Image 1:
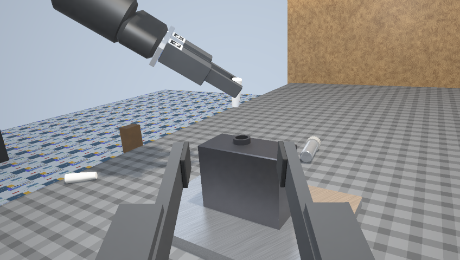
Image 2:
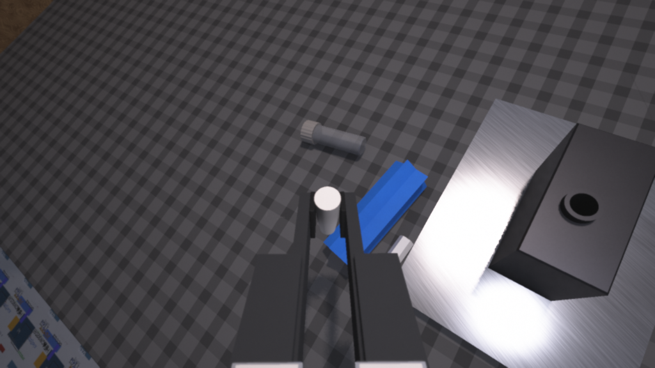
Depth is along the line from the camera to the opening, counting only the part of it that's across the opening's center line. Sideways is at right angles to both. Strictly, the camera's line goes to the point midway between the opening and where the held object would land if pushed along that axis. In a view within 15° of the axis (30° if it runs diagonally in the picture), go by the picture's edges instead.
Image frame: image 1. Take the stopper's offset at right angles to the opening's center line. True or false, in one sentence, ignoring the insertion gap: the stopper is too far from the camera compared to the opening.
True, it is too far from the camera.
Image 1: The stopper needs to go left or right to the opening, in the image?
Right
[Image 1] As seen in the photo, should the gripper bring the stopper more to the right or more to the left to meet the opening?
It should bring it more to the right.
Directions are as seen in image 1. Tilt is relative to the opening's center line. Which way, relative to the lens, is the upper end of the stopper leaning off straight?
Toward the lens
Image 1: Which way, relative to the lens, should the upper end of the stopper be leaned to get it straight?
Away from the lens
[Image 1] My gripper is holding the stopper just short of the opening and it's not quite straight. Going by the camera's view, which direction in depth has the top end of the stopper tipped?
Toward the camera
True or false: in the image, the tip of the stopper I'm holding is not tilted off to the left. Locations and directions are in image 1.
False
